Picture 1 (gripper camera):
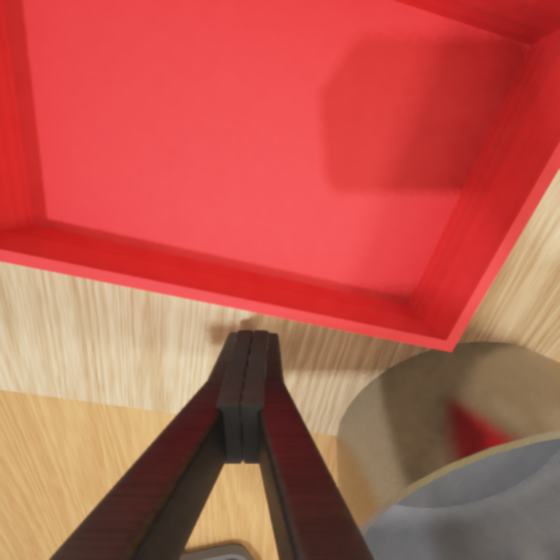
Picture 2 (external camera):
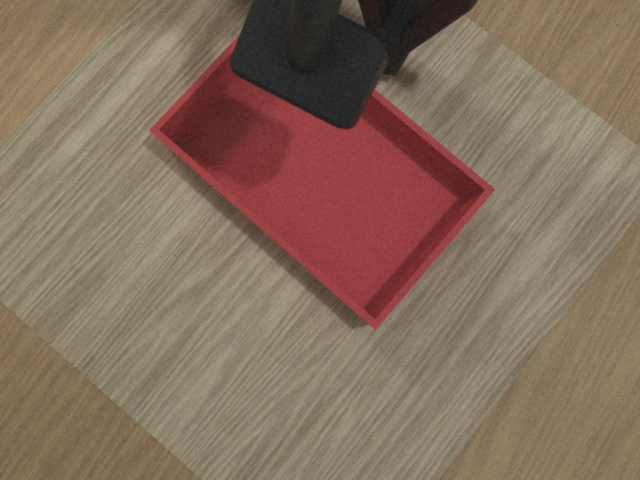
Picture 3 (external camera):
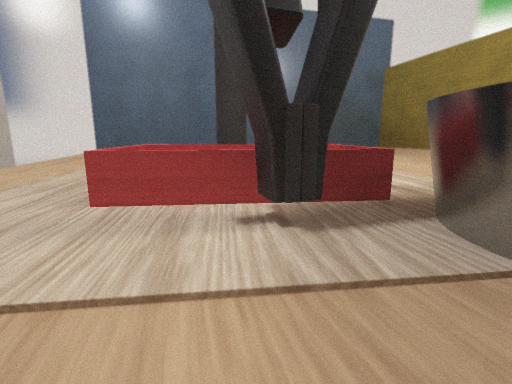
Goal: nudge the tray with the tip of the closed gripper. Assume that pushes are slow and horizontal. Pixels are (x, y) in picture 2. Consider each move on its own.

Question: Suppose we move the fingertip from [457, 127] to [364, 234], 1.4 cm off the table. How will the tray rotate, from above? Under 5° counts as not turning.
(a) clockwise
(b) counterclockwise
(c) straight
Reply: a

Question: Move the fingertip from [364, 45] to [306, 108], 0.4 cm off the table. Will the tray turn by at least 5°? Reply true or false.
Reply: true

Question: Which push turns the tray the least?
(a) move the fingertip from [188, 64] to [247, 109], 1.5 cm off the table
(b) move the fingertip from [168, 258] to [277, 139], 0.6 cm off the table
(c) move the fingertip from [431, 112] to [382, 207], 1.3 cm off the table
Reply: (a)

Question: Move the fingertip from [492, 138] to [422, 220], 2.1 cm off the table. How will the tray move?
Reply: It slides, and turns clockwise by about 25° (seen from above).

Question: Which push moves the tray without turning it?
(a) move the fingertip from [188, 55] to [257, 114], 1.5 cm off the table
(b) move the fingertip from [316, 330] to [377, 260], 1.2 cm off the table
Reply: (a)

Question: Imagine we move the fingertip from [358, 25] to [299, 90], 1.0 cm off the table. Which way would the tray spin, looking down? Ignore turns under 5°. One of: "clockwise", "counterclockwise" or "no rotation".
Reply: counterclockwise

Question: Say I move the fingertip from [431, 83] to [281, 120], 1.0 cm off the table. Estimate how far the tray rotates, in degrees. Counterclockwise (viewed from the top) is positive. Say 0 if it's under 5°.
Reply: 30

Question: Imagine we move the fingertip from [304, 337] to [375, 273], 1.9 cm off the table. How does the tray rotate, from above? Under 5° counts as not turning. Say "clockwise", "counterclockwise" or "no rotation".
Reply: counterclockwise

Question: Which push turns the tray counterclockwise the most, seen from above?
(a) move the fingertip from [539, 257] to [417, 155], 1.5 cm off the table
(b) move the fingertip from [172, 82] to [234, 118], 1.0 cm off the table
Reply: (a)
